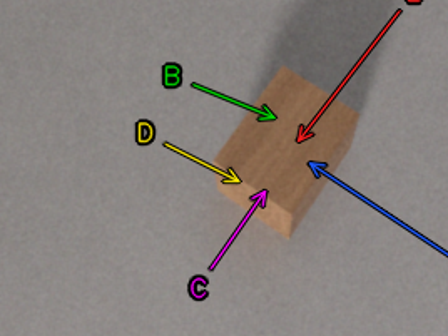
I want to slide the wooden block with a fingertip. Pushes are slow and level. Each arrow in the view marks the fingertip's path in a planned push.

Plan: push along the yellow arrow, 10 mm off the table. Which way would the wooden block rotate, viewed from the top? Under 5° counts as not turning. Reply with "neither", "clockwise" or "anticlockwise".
anticlockwise
